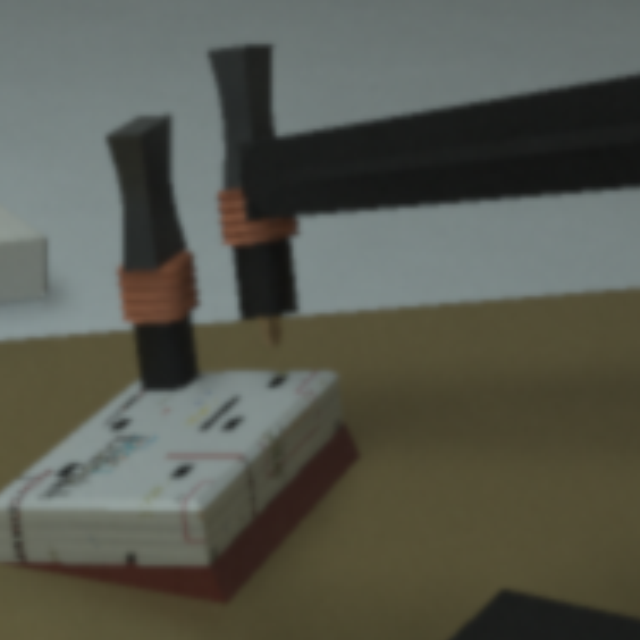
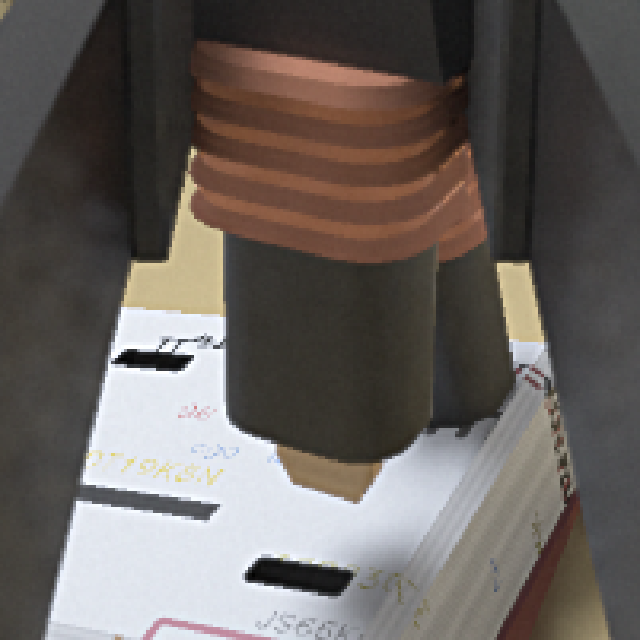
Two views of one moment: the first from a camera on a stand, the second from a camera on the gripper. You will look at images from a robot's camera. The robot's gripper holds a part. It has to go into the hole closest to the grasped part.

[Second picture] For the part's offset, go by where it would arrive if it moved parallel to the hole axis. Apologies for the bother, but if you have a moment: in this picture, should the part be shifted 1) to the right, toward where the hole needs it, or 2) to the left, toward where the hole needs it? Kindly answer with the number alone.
2

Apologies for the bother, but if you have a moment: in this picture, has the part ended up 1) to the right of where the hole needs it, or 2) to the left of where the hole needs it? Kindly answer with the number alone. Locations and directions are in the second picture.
1

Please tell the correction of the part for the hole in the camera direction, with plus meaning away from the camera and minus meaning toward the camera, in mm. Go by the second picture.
+1 mm

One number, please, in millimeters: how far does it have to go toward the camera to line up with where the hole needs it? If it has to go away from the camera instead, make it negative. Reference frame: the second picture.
-1 mm

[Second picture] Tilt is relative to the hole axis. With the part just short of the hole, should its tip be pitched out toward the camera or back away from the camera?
Out toward the camera

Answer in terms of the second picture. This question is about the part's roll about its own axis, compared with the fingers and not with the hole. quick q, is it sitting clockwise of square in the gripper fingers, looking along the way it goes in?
yes

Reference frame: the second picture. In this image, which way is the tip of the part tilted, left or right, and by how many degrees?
Left, 11 degrees

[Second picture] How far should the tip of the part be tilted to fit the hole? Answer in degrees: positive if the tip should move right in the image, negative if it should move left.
+11°
